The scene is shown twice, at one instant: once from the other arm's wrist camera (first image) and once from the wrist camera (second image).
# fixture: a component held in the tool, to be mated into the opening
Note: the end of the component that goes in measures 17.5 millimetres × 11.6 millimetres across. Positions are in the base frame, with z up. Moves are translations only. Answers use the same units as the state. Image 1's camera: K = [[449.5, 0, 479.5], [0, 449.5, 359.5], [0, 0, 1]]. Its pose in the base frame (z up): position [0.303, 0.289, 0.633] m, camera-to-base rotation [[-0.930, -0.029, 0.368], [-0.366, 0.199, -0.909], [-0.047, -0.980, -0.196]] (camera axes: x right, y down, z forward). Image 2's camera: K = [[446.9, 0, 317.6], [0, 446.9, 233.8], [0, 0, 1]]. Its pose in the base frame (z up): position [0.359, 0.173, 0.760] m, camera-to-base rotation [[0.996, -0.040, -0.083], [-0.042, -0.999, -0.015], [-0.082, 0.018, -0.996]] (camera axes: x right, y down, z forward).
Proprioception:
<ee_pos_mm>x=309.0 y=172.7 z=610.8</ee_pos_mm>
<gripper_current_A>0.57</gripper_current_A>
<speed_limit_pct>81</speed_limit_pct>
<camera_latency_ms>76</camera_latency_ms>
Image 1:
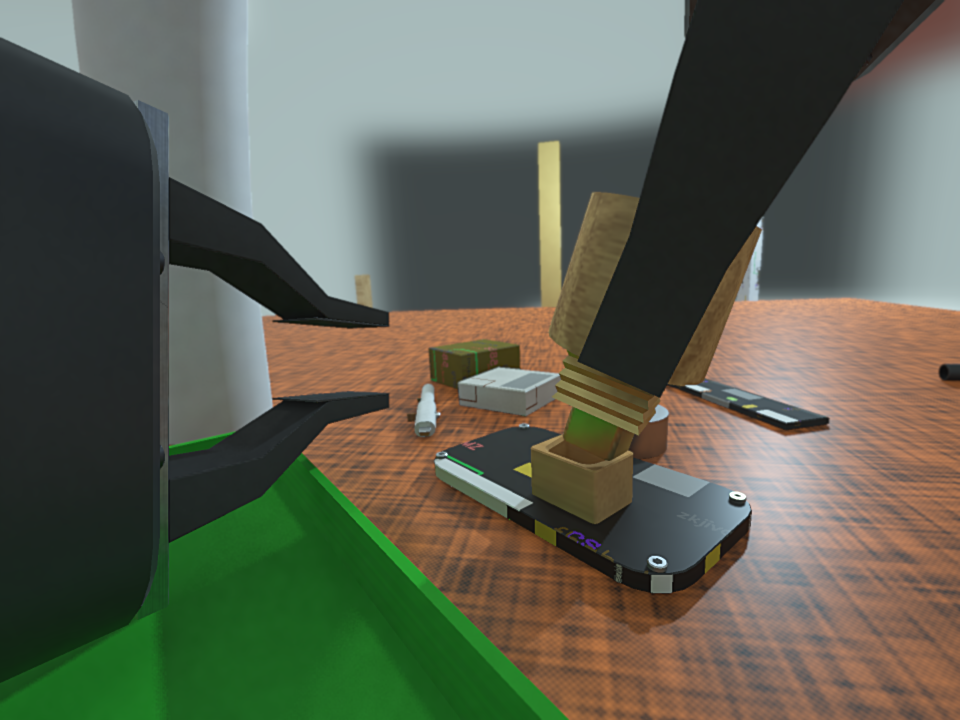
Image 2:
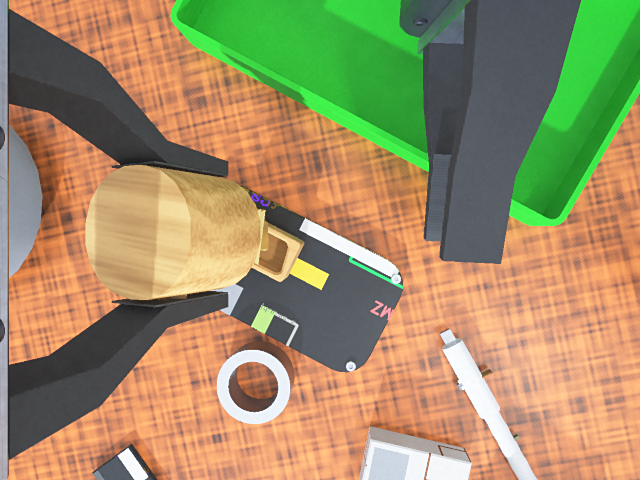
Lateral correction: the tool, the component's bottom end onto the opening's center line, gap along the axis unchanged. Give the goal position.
x=313.1 y=165.7 z=610.8

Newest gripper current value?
0.57 A

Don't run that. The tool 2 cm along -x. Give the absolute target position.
x=289.0 y=172.7 z=610.8
